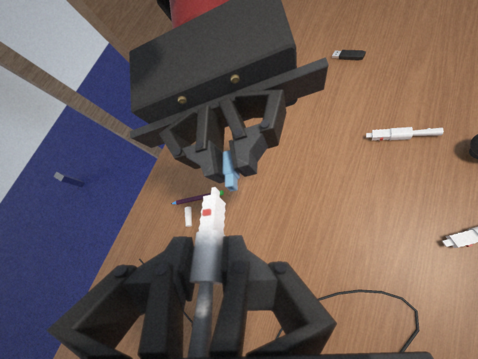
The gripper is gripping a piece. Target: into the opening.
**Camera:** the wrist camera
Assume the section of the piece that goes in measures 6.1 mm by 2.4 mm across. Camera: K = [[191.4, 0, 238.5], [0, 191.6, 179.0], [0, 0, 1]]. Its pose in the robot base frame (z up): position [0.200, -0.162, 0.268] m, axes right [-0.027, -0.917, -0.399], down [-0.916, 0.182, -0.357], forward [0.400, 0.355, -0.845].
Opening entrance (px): [231, 188]
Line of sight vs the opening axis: 68°
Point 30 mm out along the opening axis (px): [231, 241]
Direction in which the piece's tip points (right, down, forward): [0.02, -0.83, 0.56]
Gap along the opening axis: 1.3 mm
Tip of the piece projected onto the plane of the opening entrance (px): [215, 187]

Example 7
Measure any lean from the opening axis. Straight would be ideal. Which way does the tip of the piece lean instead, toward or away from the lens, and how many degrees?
Away from the lens, 9°

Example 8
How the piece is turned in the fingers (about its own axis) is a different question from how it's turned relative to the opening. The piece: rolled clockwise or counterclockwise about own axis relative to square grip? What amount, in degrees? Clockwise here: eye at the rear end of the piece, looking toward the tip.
Hard to tell from this view: probably between 8° counterclockwise and 53° counterclockwise. I'd look again from closer, or from another side.

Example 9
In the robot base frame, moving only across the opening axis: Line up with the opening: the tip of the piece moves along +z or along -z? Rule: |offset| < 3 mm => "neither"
-z

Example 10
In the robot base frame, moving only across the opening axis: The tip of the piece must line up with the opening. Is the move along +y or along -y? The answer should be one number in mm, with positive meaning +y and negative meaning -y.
-7.3

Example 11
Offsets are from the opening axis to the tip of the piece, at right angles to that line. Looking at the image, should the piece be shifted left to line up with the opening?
No

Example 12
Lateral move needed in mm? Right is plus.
9.1 mm

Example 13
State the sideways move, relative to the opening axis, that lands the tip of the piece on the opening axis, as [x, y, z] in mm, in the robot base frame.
[-0.1, -7.3, -5.7]

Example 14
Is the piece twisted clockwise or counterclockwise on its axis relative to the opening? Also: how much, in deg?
Hard to tell from this view: probably between 12° clockwise and 33° counterclockwise. A closer look or another angle would help.

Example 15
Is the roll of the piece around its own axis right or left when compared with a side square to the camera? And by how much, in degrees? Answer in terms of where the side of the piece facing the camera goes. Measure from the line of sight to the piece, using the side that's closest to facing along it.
Hard to tell from this view: probably between 55° left and 10° left. I'd look again from closer, or from another side.

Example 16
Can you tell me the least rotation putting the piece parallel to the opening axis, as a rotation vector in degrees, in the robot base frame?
[0, -10, -2]

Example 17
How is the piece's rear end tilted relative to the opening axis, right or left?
Left

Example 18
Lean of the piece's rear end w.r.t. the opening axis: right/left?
Left
